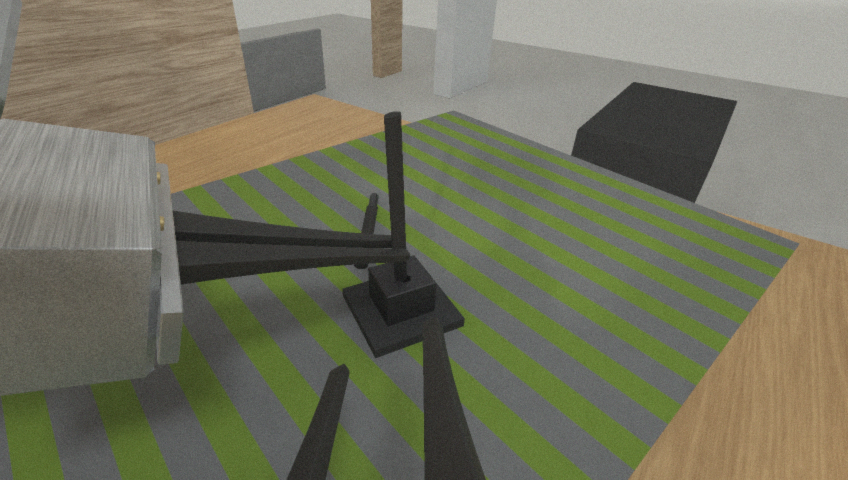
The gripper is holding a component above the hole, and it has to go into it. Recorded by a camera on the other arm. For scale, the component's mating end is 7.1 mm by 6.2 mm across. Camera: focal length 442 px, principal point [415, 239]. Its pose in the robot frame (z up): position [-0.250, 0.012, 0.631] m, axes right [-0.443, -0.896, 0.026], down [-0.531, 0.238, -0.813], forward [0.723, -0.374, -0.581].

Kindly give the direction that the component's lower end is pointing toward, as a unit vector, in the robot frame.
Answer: [0.00, -0.05, -1.00]
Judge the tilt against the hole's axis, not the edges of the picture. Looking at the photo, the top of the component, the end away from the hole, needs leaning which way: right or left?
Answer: right
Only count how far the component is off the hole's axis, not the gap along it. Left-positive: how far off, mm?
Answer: 2 mm
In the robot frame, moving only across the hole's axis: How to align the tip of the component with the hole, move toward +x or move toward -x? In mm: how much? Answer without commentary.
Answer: 0 mm
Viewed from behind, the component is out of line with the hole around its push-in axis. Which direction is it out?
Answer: Counterclockwise
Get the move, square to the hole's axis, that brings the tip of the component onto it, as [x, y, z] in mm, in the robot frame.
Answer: [-0.1, -2.4, 0.0]
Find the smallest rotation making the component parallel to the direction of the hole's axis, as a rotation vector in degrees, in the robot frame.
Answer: [3, 0, 0]
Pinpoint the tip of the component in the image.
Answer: [400, 277]
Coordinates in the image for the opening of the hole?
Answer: [404, 278]
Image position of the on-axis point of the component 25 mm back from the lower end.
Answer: [398, 241]
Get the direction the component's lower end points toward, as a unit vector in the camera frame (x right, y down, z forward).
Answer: [0.02, 0.80, 0.59]
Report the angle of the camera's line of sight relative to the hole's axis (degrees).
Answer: 49
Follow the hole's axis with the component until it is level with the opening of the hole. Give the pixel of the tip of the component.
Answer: [400, 279]
